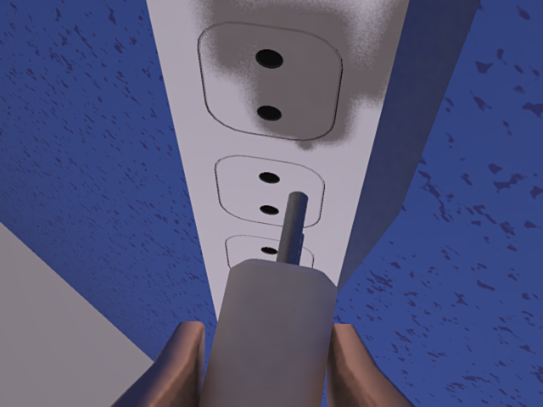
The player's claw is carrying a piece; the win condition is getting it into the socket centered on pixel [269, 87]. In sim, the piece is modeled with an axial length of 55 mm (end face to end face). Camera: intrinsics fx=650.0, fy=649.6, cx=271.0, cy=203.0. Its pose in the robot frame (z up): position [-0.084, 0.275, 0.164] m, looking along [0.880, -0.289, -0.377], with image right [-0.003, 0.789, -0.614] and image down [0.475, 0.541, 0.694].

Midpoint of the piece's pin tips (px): (297, 214)
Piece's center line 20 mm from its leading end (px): (282, 295)
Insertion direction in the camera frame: [0.18, -0.87, 0.47]
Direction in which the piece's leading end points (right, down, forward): [0.18, -0.87, 0.47]
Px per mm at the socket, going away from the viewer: 2.8
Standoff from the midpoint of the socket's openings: 20.1 mm
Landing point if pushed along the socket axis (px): (310, 143)

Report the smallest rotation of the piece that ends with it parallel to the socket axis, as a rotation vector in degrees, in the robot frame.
[0, 0, 0]

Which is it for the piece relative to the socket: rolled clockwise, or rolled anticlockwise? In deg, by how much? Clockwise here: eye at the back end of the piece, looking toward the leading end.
0.1° anticlockwise

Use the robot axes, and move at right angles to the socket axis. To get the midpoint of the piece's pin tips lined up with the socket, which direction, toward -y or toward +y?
-y

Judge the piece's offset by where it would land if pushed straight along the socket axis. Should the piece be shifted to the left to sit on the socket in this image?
Yes

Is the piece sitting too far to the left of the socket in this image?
No

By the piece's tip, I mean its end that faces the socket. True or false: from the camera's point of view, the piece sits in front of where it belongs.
False

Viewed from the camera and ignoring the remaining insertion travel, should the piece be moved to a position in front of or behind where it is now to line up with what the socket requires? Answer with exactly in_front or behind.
in_front

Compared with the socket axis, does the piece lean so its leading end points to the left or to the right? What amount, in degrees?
0.0°
